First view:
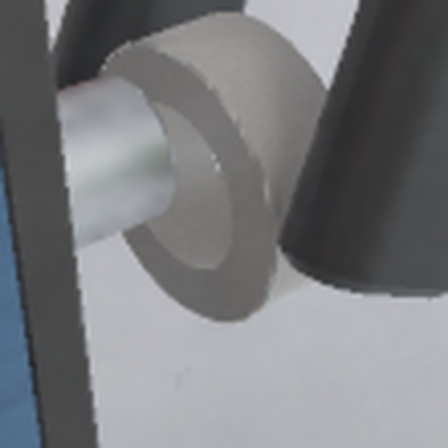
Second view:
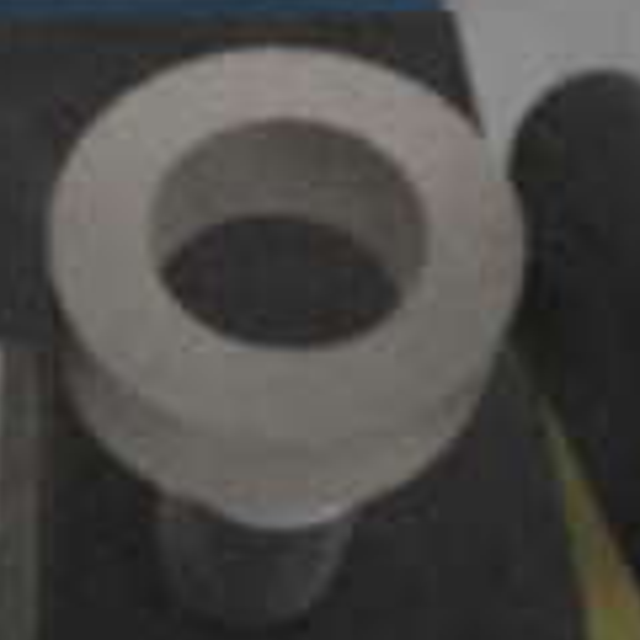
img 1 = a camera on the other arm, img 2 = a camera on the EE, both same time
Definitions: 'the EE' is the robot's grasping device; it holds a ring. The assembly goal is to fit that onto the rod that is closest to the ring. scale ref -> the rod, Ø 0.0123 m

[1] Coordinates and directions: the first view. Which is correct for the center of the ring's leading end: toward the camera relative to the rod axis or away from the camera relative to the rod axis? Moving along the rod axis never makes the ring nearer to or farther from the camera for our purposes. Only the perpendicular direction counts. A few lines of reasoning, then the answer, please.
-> The first view: leading end at (176, 186), rod at (138, 143)
The second view: leading end at (275, 318), rod at (279, 427)
Let g be the gap along the axis, d the offset away from the first view's camera, and s the offset downward in the first view
s ≈ 4.6 mm
In the first view it looks 1.6 mm out along the axis: 0.88 g - 0.47 d + 0.01 s = 1.6
In the second view it looks -1.9 mm across the axis (right is positive): -0.97 d + 0.25 s = -1.9
Solving: g = 3.4 mm, d = 3.1 mm
=> Away

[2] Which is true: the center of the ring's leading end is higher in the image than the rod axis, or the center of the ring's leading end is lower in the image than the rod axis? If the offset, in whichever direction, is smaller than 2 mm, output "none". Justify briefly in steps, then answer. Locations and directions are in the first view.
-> Leading end at (176, 186), rod at (138, 143)
Gap along the axis ≈ 3.4 mm
Pushed straight on, it lands at (142, 200)
Its miss has a component of 55.2 px down in the image
Scale that way ≈ 12.1 px/mm
Offset = 55.2 / 12.1 = 4.6 mm
=> Lower

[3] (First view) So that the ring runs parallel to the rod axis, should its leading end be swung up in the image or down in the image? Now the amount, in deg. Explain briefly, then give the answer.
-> Leading end at (176, 186)
10 mm back along its center line: (264, 147)
If it were straight, that would be at (267, 148)
The difference has a component of 2.2 px up in the image
At about 11.2 px/mm, that's 2.2 / 11.2 = 0.2 mm
Its rear end leans asin(0.2 / 10) = 1° that way, so its leading end points down in the image
=> Up, 1°

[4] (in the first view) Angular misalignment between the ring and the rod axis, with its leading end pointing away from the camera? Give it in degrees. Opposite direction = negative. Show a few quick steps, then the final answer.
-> Leading end at (176, 186)
10 mm back along its center line: (264, 147)
If it were straight, that would be at (267, 148)
The difference has a component of 1.8 px away from the camera
At about 6.07 px/mm, that's 1.8 / 6.07 = 0.3 mm
Its rear end leans asin(0.3 / 10) = 2° that way, so its leading end points toward the camera
=> -2
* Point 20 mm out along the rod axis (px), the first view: (323, 71)
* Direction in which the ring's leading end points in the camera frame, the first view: [-0.71, 0.33, -0.62]
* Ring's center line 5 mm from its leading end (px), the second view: (282, 273)
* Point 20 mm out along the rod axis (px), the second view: (327, 239)
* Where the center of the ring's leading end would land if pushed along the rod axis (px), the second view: (268, 346)

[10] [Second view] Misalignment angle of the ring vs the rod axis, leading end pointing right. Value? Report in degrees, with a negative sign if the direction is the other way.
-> 2

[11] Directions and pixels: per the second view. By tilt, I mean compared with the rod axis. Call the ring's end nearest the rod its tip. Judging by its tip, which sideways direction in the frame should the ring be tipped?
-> Left
